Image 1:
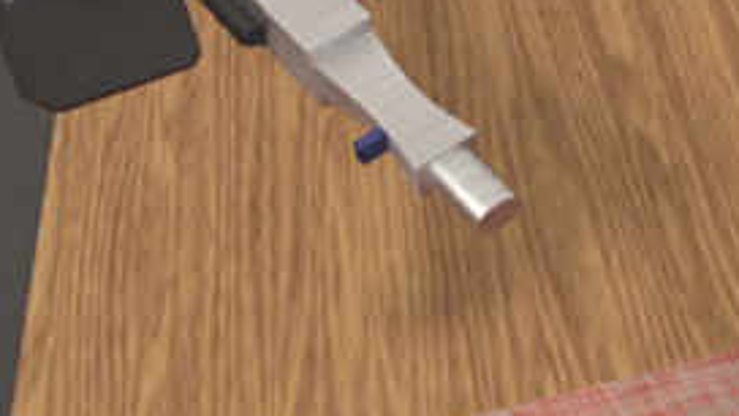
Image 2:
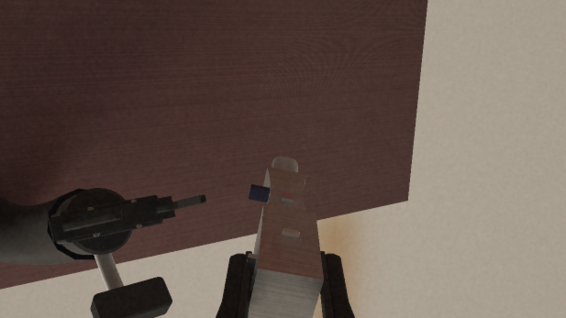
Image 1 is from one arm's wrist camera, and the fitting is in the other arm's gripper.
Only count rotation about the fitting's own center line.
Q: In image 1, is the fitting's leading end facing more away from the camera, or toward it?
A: Toward

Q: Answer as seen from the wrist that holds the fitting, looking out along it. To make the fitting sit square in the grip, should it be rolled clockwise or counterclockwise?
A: Counterclockwise

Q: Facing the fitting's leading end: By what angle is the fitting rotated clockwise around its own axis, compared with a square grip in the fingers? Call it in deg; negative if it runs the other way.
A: -12
